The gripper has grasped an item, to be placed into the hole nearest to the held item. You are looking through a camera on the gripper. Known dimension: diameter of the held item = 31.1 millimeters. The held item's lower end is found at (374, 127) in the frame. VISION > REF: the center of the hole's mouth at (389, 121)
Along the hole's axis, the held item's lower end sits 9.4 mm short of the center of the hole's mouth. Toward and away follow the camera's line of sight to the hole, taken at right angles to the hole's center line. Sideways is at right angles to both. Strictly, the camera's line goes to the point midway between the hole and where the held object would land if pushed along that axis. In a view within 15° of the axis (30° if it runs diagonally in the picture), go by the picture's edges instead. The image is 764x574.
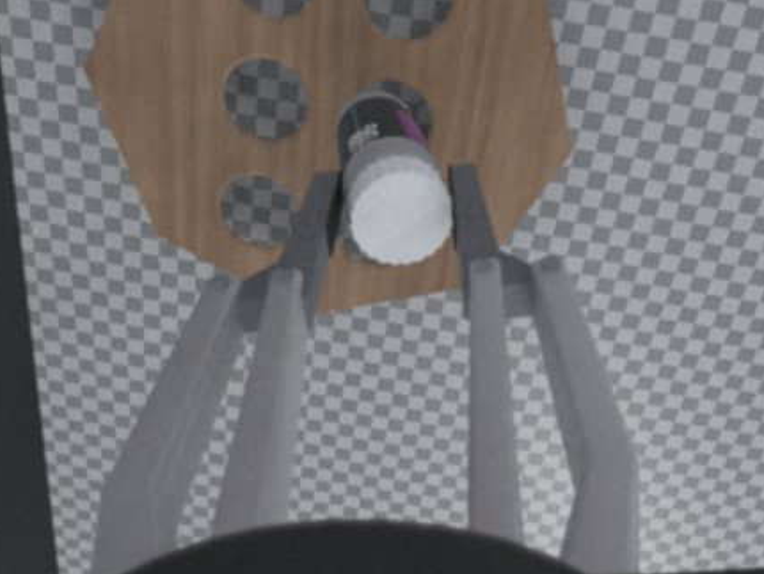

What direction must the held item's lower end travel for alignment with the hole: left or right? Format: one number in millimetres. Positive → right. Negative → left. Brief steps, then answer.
Leading end at (374, 127), hole at (389, 121)
Gap along the axis ≈ 9.4 mm
Pushed straight in, it lands at (377, 120)
Its miss has a component of 11.4 px left
Scale that way ≈ 2.41 px/mm
Offset = 11.4 / 2.41 = 4.7 mm
Final answer: 4.7

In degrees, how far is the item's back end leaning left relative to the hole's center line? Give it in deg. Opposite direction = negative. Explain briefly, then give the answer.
Leading end at (374, 127)
50 mm back along its center line: (389, 177)
If it were straight, that would be at (353, 172)
The difference has a component of 35.3 px right
At about 3.09 px/mm, that's 35.3 / 3.09 = 11.4 mm
Its back end leans asin(11.4 / 50) = 13° that way, so its leading end points left
Final answer: -13
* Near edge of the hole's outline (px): (405, 83)
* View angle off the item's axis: 20 degrees
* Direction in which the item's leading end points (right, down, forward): [-0.20, -0.39, 0.90]
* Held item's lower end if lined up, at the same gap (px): (386, 128)
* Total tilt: 14 degrees
